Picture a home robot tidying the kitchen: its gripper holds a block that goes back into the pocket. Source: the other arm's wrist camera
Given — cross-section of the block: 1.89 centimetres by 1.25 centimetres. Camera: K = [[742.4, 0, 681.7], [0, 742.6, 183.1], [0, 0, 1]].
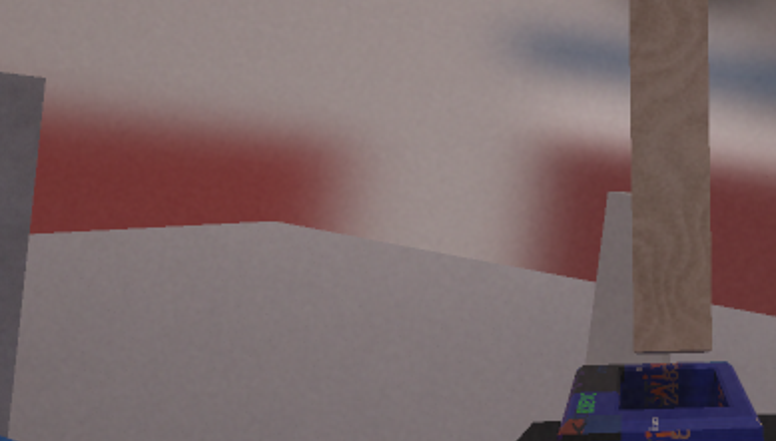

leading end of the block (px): x=670, y=340
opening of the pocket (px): x=670, y=385
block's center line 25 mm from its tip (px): x=668, y=195
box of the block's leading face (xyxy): [637, 328, 708, 354]
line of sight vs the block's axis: 77.0°
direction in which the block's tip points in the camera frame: [0.01, 1.00, 0.02]
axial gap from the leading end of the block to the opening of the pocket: 7.7 mm
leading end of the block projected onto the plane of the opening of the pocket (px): x=670, y=385
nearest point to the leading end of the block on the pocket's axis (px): x=670, y=340
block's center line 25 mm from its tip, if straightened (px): x=668, y=195
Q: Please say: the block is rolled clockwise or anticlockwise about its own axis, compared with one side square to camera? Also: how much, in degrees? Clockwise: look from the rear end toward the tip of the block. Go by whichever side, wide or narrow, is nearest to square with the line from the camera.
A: 2.6° anticlockwise
